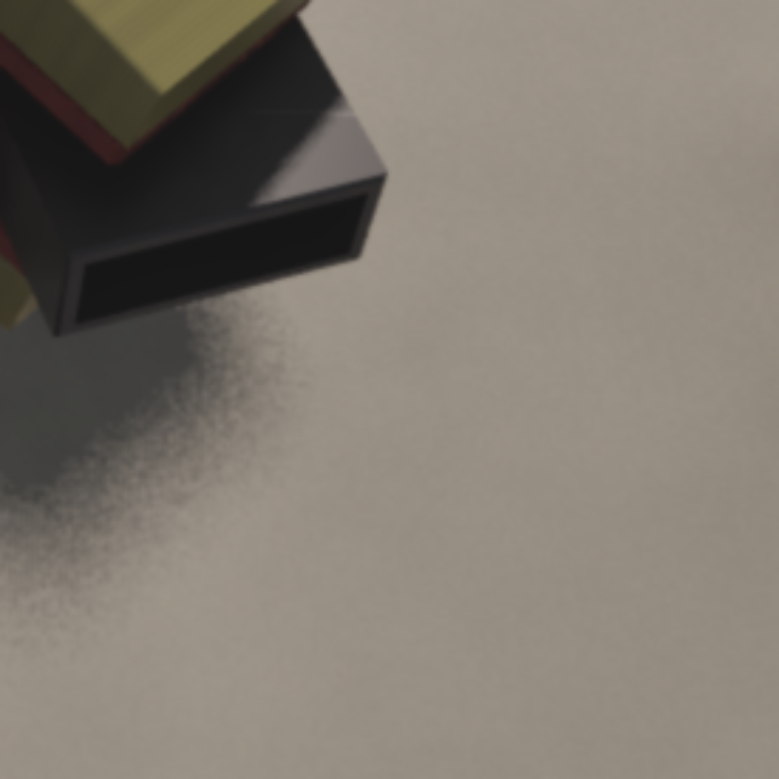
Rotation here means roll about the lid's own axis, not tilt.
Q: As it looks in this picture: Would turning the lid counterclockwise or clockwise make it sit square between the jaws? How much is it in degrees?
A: Clockwise, 12.9°

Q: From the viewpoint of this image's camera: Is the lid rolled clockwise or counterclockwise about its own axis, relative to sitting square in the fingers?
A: Counterclockwise
